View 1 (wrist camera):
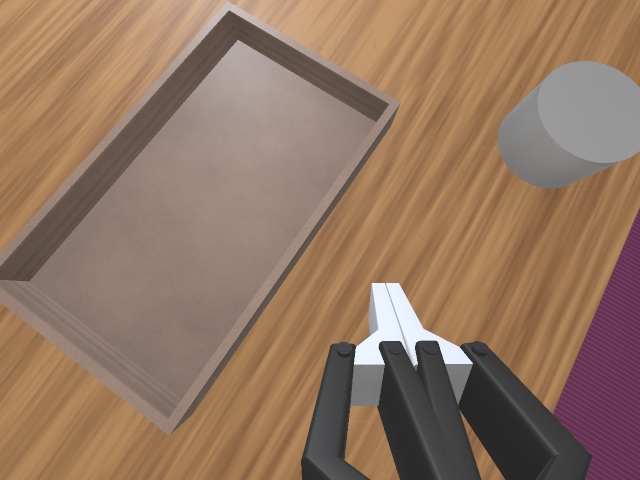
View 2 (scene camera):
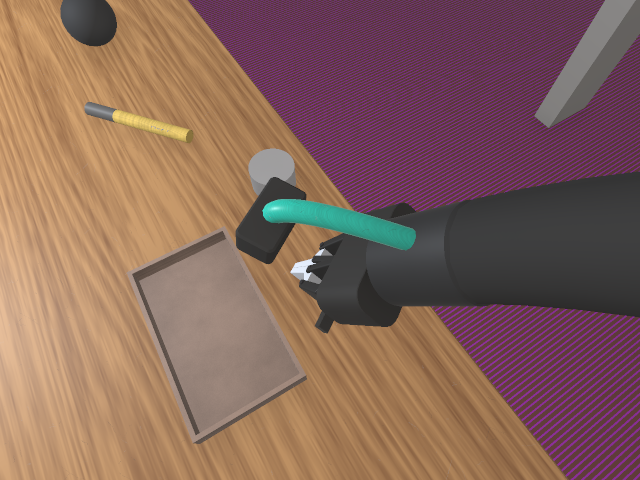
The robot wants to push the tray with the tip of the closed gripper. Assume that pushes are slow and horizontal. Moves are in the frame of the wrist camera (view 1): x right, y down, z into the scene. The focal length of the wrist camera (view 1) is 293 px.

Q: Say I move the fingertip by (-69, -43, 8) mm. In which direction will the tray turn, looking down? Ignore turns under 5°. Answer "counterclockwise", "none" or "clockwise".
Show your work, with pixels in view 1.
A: The push goes from (383, 301) to (227, 201).
In view 1, it goes mostly left.
The center of mass is at (214, 196). Projected to the push's height, it's at (207, 190).
The push's line passes through the center of mass.
Pushing left, through the center of mass, slides it with almost no turn.
Answer: none
